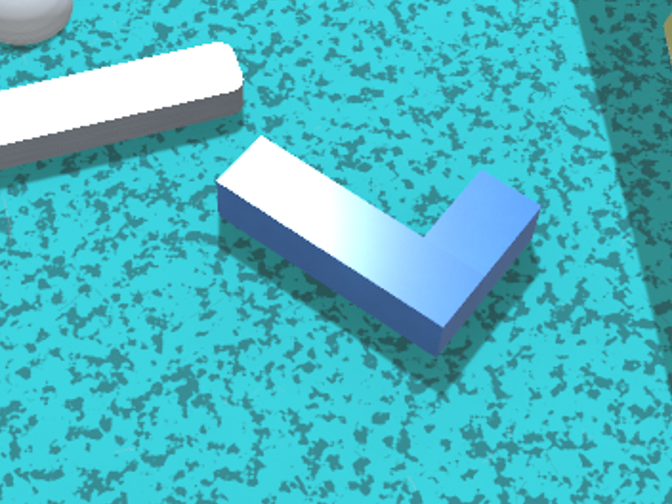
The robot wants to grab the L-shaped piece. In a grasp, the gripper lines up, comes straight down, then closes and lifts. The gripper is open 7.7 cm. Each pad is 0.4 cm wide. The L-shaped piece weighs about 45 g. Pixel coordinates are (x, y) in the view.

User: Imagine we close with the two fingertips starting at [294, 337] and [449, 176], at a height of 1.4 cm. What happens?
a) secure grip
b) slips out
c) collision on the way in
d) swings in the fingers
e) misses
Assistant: a
